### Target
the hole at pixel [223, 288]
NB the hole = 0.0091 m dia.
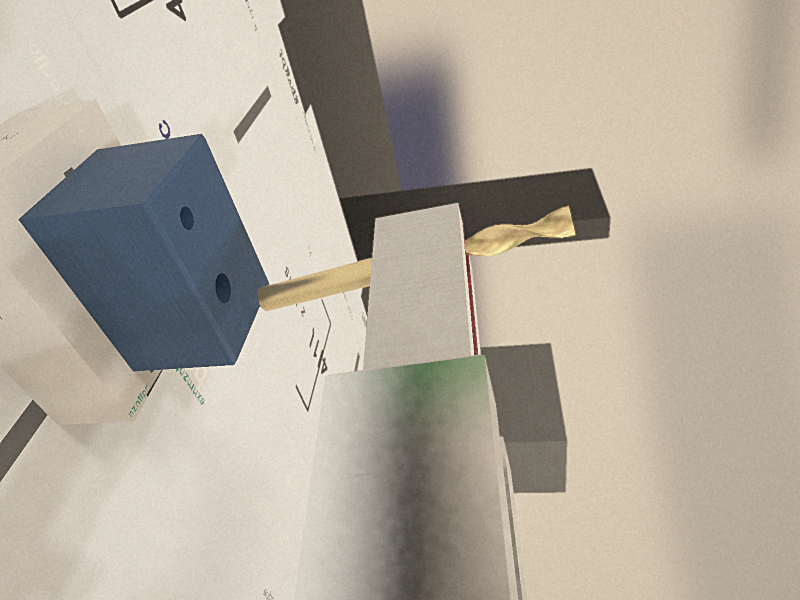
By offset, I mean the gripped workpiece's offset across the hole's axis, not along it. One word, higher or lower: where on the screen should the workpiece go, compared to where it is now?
higher

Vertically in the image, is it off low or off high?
Low

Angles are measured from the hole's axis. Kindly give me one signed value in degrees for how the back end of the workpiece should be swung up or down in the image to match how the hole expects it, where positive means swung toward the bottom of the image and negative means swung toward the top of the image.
+8°

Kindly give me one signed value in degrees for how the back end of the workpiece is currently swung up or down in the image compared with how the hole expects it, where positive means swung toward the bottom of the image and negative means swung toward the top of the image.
-8°

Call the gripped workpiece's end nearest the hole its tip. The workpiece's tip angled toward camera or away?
away

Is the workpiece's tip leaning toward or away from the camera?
It's leaning away from the camera.

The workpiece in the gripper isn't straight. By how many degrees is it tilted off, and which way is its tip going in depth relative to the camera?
7°, tip away from the camera

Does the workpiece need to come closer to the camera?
Yes.

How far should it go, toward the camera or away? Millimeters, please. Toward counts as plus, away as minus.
+11.3 mm
